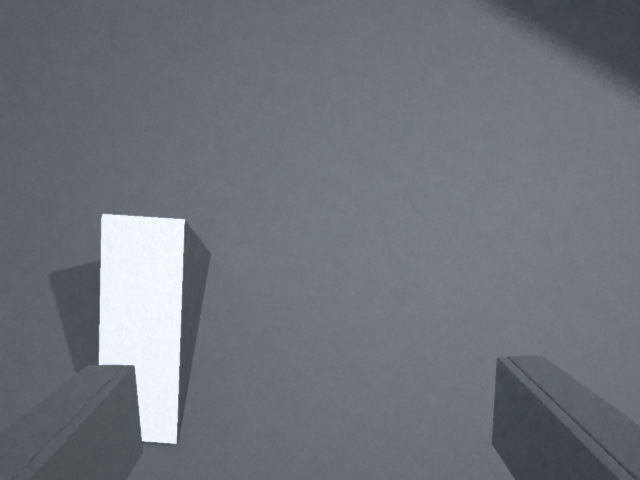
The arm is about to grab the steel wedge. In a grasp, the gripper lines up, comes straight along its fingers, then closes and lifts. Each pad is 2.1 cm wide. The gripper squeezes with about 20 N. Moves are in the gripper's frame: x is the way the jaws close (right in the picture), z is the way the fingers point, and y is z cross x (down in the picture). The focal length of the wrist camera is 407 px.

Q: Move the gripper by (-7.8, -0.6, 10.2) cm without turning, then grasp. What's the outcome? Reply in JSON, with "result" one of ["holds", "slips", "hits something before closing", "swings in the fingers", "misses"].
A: {"result": "holds"}

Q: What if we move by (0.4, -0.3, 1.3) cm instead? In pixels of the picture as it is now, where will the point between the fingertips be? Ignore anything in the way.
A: (333, 362)

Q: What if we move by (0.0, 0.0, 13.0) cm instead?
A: (315, 268)

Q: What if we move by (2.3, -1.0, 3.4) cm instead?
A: (391, 307)

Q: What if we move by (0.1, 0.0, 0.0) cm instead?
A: (322, 404)

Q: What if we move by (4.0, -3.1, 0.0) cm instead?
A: (506, 266)

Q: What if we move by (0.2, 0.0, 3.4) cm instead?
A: (324, 341)

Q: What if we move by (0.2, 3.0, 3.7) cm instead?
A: (325, 426)

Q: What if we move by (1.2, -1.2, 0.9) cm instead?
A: (364, 338)
